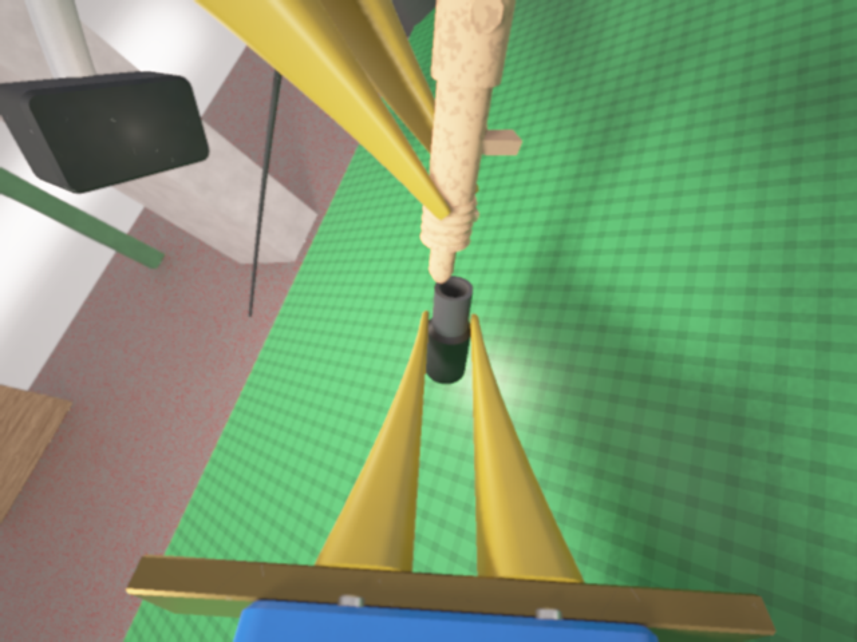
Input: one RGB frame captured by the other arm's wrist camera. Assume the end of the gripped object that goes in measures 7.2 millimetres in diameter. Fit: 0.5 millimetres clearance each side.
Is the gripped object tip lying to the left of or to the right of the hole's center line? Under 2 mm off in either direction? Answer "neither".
Left

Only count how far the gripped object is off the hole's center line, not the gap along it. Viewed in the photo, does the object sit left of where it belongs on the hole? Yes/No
Yes
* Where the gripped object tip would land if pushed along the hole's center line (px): [440, 281]
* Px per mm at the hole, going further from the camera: 2.2
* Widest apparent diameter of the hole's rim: 28 px
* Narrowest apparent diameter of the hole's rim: 18 px

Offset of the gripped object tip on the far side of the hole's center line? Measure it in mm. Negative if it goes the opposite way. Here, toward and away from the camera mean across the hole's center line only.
+2.3

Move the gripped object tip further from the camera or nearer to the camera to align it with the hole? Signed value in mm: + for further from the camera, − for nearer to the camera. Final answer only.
-2.3
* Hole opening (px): [453, 287]
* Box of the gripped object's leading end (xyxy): [433, 274, 447, 282]
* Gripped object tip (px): [440, 278]
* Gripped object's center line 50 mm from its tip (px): [464, 93]
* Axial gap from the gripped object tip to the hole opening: 1.3 mm
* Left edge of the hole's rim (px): [440, 286]
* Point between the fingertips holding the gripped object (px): [460, 205]
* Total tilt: 3°
